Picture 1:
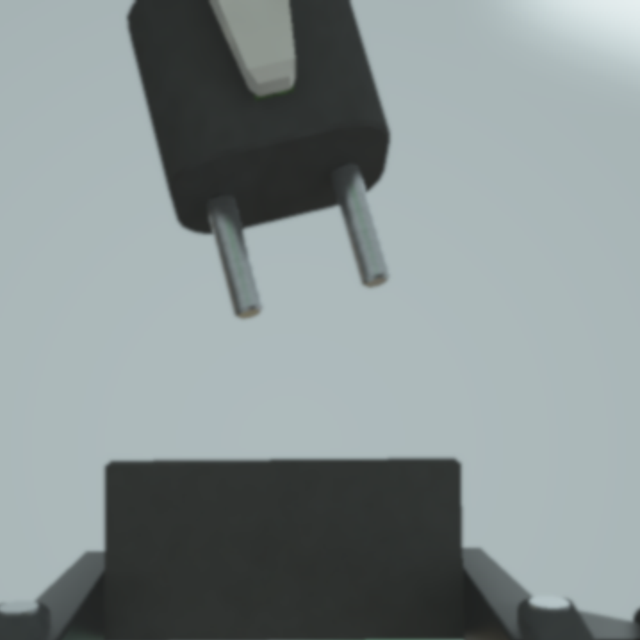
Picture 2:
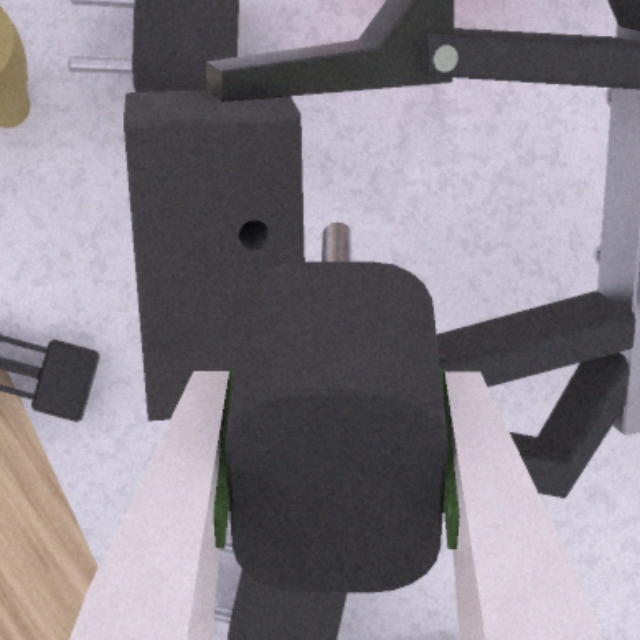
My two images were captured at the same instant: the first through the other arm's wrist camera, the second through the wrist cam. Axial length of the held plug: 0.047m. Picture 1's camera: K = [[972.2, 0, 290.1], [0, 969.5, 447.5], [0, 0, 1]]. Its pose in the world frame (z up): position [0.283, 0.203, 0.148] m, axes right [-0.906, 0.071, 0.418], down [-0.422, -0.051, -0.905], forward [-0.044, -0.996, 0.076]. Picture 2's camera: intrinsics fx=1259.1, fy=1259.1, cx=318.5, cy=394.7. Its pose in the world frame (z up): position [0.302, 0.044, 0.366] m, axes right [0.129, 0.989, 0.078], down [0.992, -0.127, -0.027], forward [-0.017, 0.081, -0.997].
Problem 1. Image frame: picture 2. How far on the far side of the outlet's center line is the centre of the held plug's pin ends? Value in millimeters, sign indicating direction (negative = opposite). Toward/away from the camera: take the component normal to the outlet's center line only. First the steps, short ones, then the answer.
Picture 2: tip at (337, 288), outlet at (256, 289)
Picture 1: tip at (313, 298), outlet at (264, 461)
Let g be the gap along the axis, d the offset away from picture 2's camera, and s the offset to the right in picture 2
s ≈ 12.1 mm
In picture 2 it looks 2.7 mm out along the axis: 0.33 g + 0.94 d - 0.08 s = 2.7
In picture 1 it looks 23.5 mm out along the axis: 1.0 g + 0.01 d + 0.04 s = 23.5
Solving: g = 23.1 mm, d = -4.2 mm
So: -4.2
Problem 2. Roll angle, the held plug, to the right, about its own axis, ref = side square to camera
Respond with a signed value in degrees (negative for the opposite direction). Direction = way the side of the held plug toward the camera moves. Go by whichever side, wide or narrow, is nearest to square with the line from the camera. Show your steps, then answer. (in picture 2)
Across its tip, its midline runs from (323, 288) to (351, 288)
Square to the camera, that would run from (323, 288) to (351, 288)
So it's rolled about 0°
So: 0
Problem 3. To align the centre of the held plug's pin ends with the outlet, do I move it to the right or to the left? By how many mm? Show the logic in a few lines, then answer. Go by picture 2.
Tip at (337, 288), outlet at (256, 289)
Gap along the axis ≈ 23.1 mm
Pushed straight in, it lands at (317, 244)
Its miss has a component of 72.7 px to the right
Scale that way ≈ 5.99 px/mm
Offset = 72.7 / 5.99 = 12.1 mm
So: left, 12.1 mm
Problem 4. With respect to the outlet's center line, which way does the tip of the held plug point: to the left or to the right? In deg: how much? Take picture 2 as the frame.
right, 12°
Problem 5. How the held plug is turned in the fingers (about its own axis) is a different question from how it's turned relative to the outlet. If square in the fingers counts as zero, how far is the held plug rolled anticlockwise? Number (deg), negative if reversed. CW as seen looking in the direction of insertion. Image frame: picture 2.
0
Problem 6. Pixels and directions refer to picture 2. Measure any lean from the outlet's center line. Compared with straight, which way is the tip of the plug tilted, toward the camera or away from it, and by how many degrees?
Toward the camera, 11°
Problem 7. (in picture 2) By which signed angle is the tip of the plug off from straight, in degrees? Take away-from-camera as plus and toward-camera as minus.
-11°
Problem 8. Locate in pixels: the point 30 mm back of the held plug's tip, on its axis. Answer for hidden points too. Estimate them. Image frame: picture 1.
(262, 114)
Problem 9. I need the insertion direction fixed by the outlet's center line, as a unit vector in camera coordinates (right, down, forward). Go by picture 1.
[0.01, 1.00, -0.05]
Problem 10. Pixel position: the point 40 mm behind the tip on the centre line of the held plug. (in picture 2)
(336, 464)
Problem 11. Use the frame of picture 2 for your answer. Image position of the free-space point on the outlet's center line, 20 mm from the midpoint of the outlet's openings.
(266, 331)
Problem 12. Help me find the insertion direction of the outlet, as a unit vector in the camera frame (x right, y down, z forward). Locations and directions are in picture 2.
[-0.13, -0.40, 0.91]
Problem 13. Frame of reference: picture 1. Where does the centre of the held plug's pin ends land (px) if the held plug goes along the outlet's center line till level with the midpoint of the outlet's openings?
(314, 457)
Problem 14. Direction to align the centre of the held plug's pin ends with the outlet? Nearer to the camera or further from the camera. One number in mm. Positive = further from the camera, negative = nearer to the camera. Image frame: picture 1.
10.5
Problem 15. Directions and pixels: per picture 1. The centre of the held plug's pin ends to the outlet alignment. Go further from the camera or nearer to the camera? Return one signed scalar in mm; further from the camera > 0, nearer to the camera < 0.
10.5
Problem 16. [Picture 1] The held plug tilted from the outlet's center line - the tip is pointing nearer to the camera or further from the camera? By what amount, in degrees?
nearer, 8°
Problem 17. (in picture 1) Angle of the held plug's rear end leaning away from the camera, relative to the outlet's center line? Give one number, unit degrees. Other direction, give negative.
8
